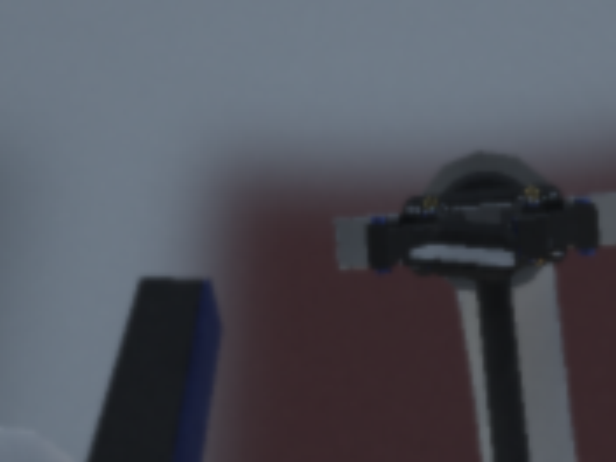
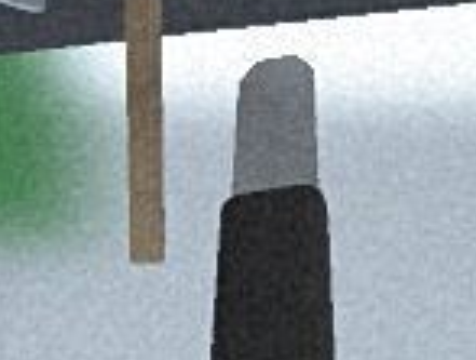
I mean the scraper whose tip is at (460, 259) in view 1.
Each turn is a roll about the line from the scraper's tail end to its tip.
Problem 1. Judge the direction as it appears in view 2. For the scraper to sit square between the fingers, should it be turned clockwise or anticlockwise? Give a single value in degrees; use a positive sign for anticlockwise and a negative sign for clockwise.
-10

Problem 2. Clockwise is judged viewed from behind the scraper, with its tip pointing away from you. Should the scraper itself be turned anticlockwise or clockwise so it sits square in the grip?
clockwise

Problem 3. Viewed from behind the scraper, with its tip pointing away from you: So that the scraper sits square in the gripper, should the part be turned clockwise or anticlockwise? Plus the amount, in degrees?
clockwise, 10°

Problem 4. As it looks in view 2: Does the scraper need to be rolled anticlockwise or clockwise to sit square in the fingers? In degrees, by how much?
clockwise, 10°

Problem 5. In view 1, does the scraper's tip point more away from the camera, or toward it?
toward
